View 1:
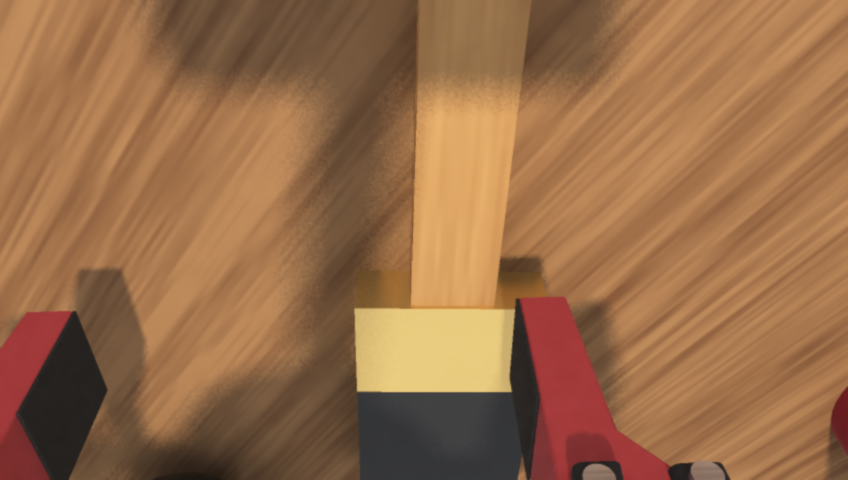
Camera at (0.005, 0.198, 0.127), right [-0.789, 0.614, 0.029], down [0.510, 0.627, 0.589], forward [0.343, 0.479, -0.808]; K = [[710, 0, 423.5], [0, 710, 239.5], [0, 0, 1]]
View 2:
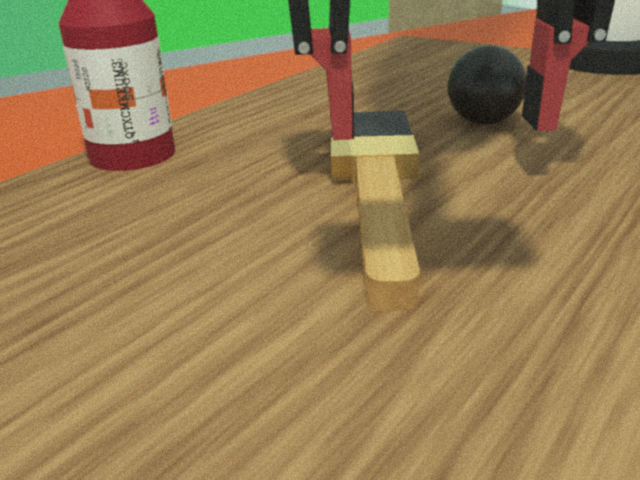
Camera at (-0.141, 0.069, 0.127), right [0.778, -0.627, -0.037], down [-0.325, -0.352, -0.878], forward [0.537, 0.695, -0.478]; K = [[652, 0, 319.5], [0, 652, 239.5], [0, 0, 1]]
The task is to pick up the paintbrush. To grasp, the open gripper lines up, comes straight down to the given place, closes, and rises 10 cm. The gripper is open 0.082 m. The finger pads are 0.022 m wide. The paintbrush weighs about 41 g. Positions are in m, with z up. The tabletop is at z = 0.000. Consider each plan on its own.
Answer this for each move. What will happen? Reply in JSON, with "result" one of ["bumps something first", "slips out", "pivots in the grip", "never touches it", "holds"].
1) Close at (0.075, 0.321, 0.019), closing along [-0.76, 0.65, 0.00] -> {"result": "never touches it"}
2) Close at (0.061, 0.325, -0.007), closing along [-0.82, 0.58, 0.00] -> {"result": "bumps something first"}
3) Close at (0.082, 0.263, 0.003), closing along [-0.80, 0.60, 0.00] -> {"result": "bumps something first"}
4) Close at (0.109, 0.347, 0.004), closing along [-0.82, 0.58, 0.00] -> {"result": "bumps something first"}
